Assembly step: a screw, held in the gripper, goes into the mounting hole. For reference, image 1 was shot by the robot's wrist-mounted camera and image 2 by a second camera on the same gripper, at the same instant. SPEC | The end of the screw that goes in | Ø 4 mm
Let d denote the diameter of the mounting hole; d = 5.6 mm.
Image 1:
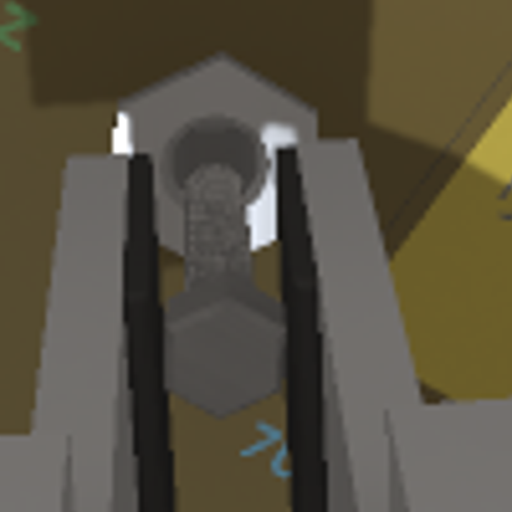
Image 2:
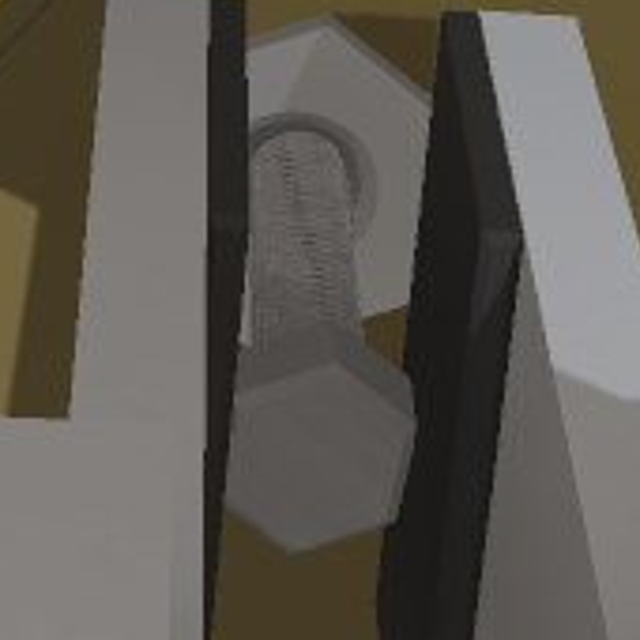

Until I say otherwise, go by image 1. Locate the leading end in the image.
[214, 192]

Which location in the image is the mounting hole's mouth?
[215, 167]

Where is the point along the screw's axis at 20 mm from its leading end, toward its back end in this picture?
[223, 348]

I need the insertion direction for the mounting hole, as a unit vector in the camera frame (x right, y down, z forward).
[-0.09, -0.33, 0.94]

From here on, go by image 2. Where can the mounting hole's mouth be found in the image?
[290, 192]

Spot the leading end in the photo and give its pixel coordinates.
[297, 175]

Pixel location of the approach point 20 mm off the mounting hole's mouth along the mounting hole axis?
[304, 457]

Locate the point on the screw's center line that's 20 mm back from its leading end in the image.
[312, 441]

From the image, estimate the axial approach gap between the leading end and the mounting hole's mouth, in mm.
1.1 mm

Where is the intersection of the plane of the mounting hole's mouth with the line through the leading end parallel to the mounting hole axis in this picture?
[296, 163]

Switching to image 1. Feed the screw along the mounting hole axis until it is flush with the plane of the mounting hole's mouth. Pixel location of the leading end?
[214, 185]

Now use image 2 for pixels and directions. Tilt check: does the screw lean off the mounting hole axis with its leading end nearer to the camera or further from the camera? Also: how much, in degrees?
0°

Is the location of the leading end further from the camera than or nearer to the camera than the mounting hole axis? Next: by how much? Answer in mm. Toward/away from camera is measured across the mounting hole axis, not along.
Nearer, 1.2 mm
